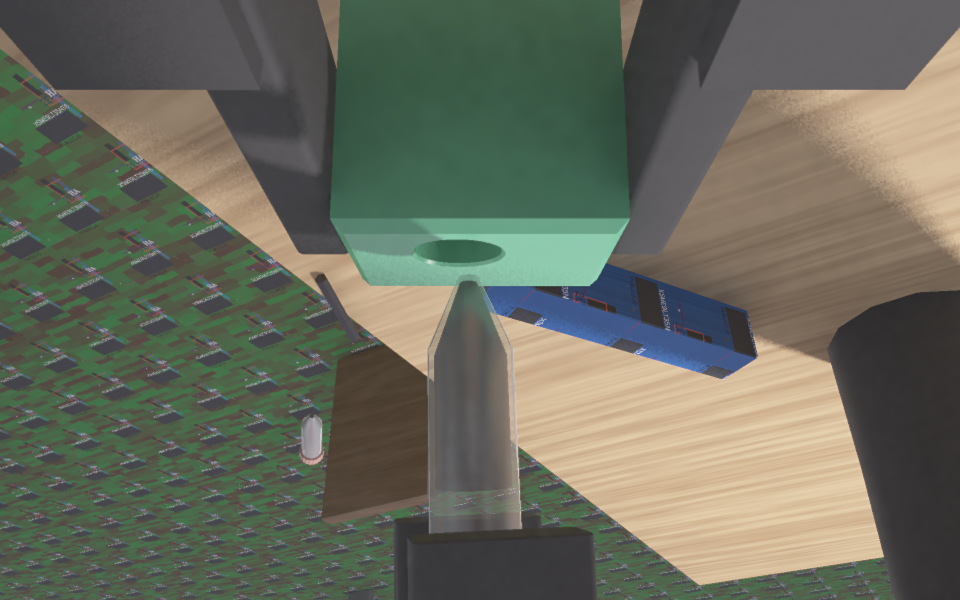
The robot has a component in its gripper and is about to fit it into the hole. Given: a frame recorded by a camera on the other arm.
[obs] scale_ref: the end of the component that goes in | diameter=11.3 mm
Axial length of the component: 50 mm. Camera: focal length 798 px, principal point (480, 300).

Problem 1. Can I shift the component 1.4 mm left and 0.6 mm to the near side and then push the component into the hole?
Not yet. Tilt the component's rear end 5 deg to the far side, pivoting on its tip. Then make that move, and push it straight in.
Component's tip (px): (468, 277)
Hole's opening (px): (458, 253)
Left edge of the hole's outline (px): (414, 253)
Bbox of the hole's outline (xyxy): [414, 240, 502, 266]
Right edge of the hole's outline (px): (502, 254)
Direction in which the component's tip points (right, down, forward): [-0.03, -0.94, 0.33]
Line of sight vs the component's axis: 69 deg
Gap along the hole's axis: 3.2 mm
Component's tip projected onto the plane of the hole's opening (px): (468, 255)
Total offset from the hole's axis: 1.5 mm
